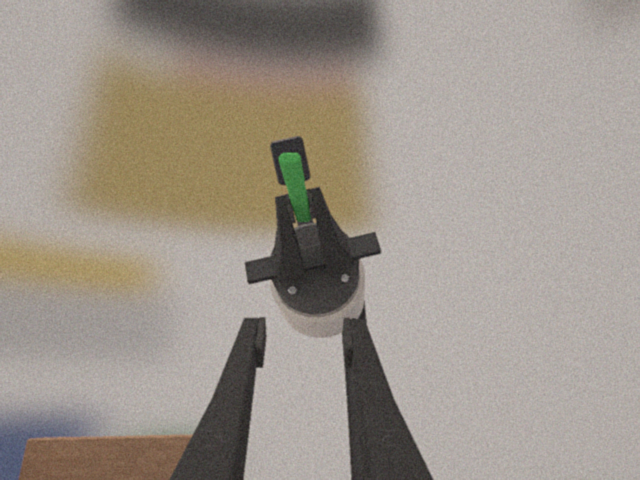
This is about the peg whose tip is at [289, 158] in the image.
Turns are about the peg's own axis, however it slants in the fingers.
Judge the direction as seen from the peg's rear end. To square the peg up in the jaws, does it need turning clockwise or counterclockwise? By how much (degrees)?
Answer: 11.2° clockwise
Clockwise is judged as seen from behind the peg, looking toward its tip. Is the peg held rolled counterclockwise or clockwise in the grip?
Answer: Counterclockwise
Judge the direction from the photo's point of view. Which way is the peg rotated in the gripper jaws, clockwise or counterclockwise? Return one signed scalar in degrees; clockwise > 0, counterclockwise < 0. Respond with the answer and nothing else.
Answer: +11.2
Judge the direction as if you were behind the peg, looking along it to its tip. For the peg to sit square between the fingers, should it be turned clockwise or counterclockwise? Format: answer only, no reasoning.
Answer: Clockwise
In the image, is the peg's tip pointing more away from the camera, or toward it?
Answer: Toward
